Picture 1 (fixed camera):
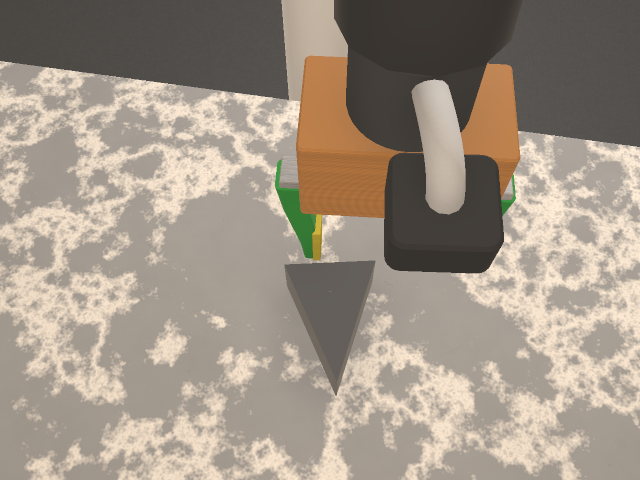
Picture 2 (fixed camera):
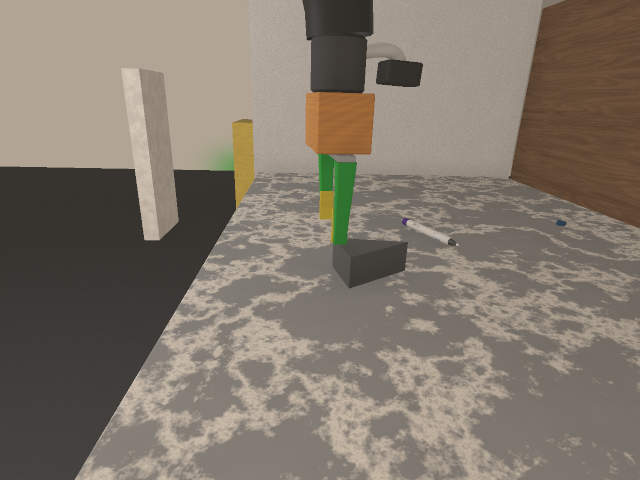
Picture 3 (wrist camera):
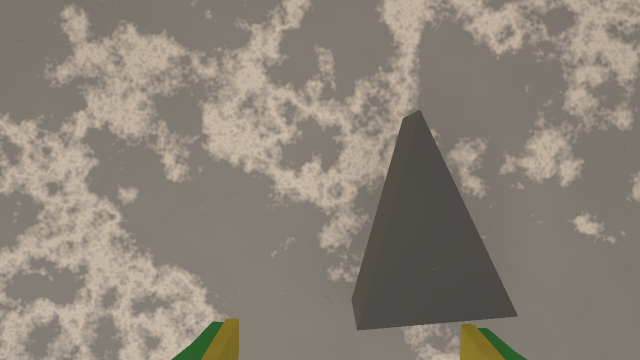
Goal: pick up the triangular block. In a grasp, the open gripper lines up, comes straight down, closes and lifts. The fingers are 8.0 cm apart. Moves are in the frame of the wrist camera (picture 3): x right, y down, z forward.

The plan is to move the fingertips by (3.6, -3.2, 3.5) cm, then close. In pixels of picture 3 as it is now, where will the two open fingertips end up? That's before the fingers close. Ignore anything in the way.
(336, 240) and (517, 244)

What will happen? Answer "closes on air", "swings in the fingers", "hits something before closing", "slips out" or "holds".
holds
